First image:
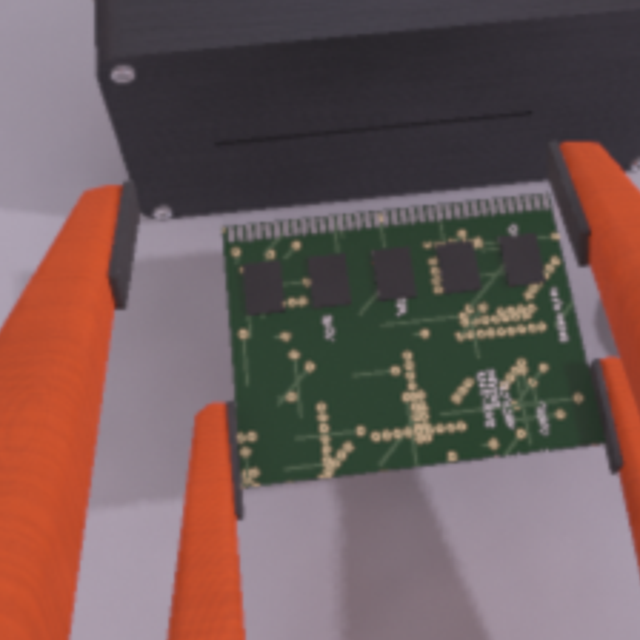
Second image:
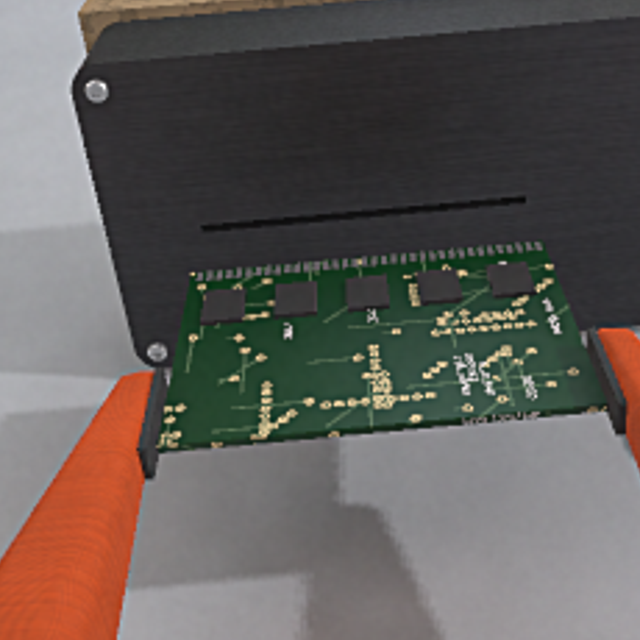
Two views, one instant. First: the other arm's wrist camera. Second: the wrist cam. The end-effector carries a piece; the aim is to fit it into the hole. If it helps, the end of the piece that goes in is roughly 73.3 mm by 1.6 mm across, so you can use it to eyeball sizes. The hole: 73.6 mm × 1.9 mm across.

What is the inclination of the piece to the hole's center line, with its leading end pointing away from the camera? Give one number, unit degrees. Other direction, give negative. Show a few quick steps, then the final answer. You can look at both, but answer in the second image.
Leading end at (367, 259)
50 mm back along its center line: (380, 403)
If it were straight, that would be at (380, 403)
The difference has a component of 0.2 px closer to the camera
At about 4.78 px/mm, that's 0.2 / 4.78 = 0.0 mm
Its back end leans asin(0.0 / 50) = 0° that way
Answer: 0

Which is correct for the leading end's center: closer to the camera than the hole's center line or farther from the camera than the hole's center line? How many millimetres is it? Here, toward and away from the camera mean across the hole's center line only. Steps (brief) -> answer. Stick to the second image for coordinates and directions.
The second image: leading end at (367, 259), hole at (364, 214)
The first image: leading end at (386, 210), hole at (374, 128)
Let g be the gap along the axis, d the offset away from the second image's camera, and s the offset to the right in the second image
s ≈ -0.1 mm
In the second image it looks 9.4 mm out along the axis: 0.44 g + 0.9 d = 9.4
In the first image it looks 18.4 mm out along the axis: 0.87 g + 0.48 d + 0.05 s = 18.4
Solving: g = 21.1 mm, d = 0.1 mm
Answer: farther, 0.1 mm

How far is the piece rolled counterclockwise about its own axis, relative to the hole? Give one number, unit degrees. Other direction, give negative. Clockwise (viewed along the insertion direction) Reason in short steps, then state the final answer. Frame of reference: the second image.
Across its leading end, its midline runs from (199, 275) to (535, 244)
Matched to the hole, that would run from (199, 275) to (535, 244)
So it's rolled about 0°
Answer: 0
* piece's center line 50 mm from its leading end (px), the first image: (420, 431)
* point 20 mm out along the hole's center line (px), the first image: (386, 206)
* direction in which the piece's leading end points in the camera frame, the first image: [-0.12, -0.87, 0.48]
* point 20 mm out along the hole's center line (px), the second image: (367, 257)
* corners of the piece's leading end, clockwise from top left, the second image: (198, 271), (535, 241), (535, 247), (200, 278)
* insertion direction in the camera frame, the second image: [-0.06, -0.54, 0.84]
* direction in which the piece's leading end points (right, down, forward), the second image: [-0.06, -0.54, 0.84]
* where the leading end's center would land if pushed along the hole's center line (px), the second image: (363, 214)
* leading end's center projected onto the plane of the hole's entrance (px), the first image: (374, 128)
